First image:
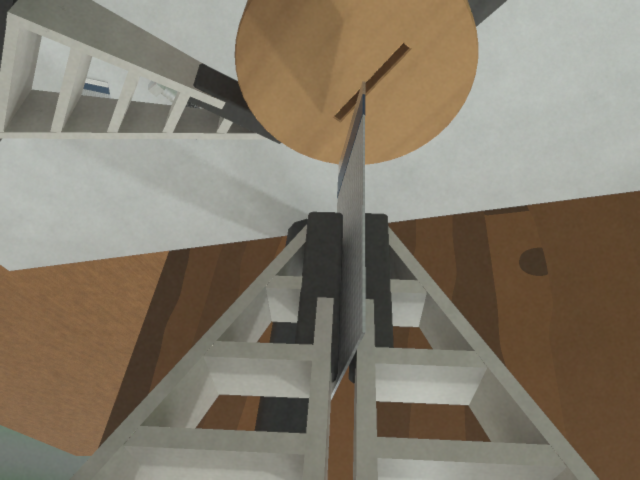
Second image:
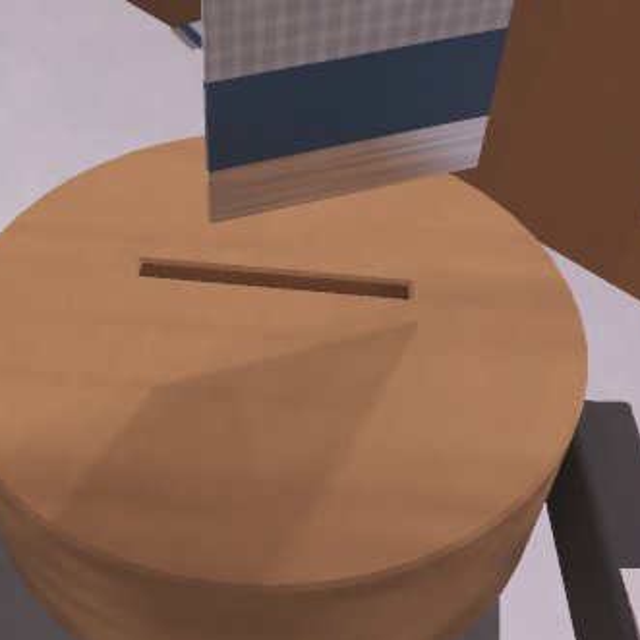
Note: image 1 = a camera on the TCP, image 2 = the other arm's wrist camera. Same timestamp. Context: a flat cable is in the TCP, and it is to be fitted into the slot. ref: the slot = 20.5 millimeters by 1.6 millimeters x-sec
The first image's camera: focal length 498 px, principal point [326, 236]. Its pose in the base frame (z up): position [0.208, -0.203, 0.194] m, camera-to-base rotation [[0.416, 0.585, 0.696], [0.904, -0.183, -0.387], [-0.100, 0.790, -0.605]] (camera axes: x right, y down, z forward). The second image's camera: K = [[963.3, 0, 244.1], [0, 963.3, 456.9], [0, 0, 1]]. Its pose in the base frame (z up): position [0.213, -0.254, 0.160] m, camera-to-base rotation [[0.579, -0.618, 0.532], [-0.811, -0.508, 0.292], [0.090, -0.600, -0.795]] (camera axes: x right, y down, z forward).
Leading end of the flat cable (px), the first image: [351, 126]
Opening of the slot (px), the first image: [369, 84]
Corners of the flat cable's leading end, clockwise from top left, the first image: [362, 82], [365, 83], [341, 163], [338, 163]
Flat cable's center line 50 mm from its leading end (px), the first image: [344, 369]
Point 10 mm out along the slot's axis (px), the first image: [370, 114]
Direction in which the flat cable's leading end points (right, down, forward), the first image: [0.05, -0.75, 0.66]
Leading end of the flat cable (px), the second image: [346, 191]
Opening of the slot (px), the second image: [272, 277]
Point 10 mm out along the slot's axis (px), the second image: [275, 165]
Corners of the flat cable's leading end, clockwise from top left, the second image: [212, 217], [469, 162], [473, 167], [214, 223]
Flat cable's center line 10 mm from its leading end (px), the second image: [360, 52]
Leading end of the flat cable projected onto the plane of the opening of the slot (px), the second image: [336, 288]
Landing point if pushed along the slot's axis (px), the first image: [351, 100]
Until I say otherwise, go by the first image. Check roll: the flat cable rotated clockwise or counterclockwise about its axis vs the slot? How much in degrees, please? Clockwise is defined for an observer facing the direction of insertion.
Counterclockwise, 26 degrees
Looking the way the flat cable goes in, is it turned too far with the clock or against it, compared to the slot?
Against it
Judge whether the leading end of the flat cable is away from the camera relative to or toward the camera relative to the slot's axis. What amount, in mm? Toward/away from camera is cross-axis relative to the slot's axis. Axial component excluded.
Away, 3.4 mm
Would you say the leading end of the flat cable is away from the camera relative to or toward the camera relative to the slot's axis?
Away
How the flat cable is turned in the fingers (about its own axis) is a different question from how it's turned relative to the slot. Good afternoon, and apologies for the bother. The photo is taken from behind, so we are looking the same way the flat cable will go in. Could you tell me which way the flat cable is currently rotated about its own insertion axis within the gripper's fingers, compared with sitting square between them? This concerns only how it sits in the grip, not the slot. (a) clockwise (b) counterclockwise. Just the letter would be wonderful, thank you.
a
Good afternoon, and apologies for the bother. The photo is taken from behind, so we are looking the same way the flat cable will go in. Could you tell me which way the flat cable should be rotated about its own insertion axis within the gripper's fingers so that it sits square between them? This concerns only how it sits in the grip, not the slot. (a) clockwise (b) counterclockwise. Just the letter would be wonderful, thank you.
b
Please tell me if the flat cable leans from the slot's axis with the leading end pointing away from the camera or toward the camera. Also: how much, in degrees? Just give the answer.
0 degrees
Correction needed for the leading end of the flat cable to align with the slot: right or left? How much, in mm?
Right, 3.6 mm
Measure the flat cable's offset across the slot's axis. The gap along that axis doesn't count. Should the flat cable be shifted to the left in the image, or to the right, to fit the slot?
It should be shifted to the right.
